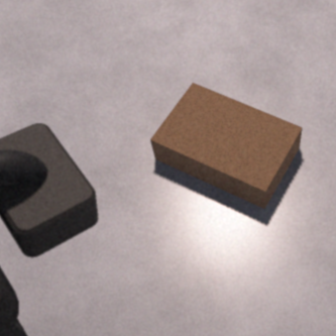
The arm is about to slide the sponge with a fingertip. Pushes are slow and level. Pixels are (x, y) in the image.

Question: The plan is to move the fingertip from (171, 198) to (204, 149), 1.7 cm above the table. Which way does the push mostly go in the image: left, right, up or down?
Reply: up

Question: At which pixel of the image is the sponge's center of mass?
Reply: (227, 143)

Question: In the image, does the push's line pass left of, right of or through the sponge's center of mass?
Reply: Left of it

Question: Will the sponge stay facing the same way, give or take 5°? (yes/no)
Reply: no
